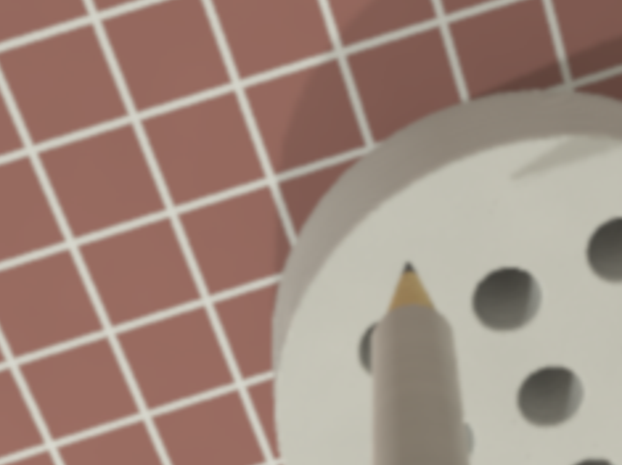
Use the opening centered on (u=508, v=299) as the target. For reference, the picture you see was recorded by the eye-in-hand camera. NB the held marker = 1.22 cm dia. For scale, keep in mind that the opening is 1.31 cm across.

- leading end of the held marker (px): (408, 264)
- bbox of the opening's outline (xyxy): [472, 267, 542, 331]
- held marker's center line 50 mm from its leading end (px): (417, 419)
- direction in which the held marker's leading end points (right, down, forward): [-0.04, -0.34, 0.94]
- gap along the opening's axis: 17.2 mm
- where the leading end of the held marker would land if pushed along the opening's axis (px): (397, 225)
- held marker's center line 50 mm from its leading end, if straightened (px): (453, 422)
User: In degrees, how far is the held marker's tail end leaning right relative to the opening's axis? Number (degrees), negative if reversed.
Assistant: -5
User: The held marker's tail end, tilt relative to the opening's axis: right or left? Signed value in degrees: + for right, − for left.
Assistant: -5
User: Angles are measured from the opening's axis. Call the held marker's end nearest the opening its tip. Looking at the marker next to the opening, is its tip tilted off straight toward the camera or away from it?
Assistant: Its tip is tilted off away from the camera.
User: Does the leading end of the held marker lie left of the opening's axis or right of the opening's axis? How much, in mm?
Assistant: left, 14.2 mm
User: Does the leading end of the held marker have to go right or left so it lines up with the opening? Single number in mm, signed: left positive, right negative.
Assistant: -14.2
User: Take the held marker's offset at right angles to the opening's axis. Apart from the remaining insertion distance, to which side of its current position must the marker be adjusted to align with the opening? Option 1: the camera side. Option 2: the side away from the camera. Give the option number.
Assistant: 2
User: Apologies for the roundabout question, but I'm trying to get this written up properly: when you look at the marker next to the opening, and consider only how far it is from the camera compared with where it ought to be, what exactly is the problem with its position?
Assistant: It's too close to the camera
